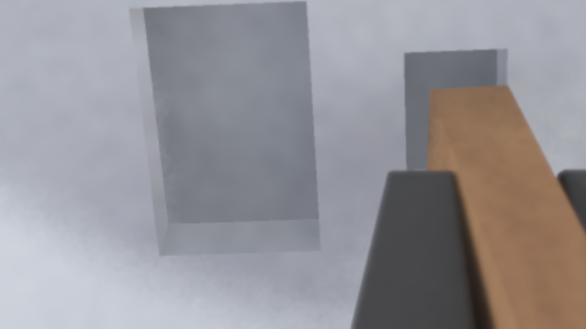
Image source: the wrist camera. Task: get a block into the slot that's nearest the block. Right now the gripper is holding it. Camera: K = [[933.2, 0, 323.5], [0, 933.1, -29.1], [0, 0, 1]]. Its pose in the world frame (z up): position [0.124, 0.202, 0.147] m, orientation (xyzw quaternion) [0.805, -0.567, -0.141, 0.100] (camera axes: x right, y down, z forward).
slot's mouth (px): (455,126)
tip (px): (464,147)
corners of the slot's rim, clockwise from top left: (403,52), (507,48), (505,196), (407,199)
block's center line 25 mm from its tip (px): (523,297)
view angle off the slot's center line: 29°
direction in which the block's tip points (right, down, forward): [-0.09, -0.41, 0.91]
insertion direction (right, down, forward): [0.01, -0.32, 0.95]
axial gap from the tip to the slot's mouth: 8 mm
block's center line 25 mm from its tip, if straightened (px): (499,277)
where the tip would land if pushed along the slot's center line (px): (456,118)
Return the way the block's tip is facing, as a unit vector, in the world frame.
[0.03, 0.22, -0.97]
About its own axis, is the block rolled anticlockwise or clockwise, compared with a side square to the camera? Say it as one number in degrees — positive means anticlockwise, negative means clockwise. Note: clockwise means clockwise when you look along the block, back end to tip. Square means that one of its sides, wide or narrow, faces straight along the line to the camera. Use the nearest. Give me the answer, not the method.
-20
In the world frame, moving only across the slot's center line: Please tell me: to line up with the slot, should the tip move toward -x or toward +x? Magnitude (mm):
-x, 1 mm
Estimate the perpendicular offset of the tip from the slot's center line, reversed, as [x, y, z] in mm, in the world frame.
[-1.1, -0.3, 0.0]
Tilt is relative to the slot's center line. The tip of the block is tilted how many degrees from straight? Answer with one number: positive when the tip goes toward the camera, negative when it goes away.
+7°
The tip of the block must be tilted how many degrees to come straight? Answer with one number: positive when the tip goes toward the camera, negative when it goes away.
-7°
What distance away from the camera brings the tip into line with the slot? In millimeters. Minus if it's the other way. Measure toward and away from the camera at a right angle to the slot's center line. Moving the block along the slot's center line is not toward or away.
1
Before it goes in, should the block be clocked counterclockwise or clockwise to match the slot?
counterclockwise
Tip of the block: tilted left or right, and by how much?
Left by 4°
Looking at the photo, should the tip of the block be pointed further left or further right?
It should be pointed further right.
